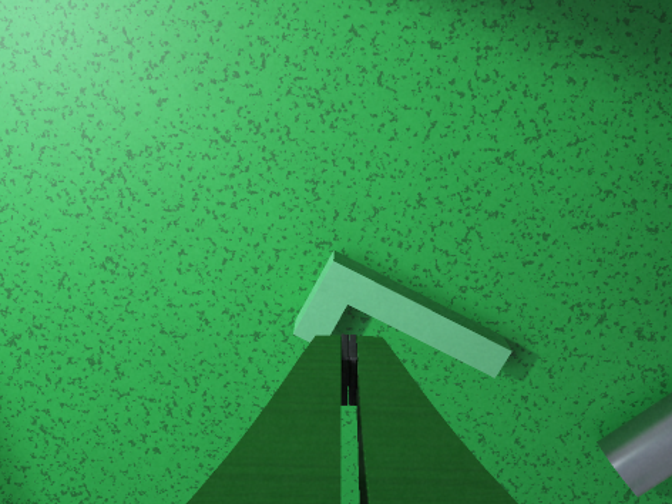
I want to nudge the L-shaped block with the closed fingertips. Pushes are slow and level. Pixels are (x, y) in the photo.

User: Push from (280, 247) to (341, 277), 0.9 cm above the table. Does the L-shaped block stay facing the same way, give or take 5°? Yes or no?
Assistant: Yes
